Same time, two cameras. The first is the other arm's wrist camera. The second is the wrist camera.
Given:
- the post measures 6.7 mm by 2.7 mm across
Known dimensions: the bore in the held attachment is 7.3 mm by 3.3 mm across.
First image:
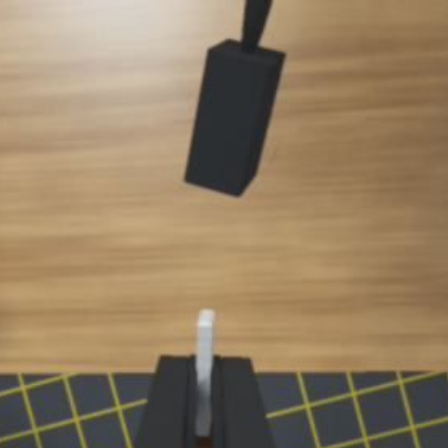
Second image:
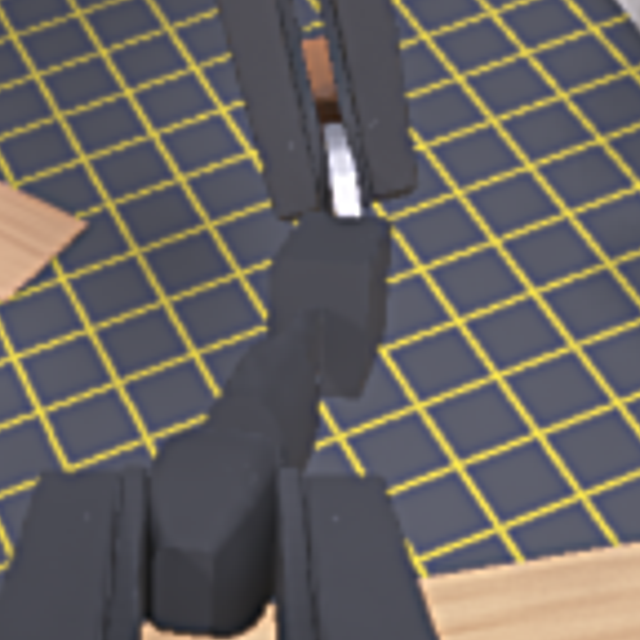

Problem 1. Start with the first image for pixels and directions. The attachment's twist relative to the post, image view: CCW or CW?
CW
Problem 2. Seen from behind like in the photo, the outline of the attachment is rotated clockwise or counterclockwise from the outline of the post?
clockwise
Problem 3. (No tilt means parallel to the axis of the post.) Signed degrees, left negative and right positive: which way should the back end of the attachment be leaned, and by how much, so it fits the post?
-10°
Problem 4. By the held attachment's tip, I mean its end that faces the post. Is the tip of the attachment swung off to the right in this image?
No.
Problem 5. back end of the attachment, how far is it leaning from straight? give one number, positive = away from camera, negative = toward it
-6°
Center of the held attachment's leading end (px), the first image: (221, 178)
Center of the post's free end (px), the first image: (206, 315)
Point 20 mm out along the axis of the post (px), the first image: (208, 210)
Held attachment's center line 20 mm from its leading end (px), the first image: (248, 53)
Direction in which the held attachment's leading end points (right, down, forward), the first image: [-0.18, 0.79, 0.58]
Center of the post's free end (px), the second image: (347, 204)
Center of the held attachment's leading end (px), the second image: (343, 276)
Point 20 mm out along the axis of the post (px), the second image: (358, 257)
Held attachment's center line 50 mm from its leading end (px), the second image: (266, 427)
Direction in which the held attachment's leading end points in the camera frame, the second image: [0.23, -0.39, 0.89]
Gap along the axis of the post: 25.5 mm
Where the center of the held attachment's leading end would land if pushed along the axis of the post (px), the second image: (331, 207)
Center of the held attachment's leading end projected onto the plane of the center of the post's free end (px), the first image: (216, 315)
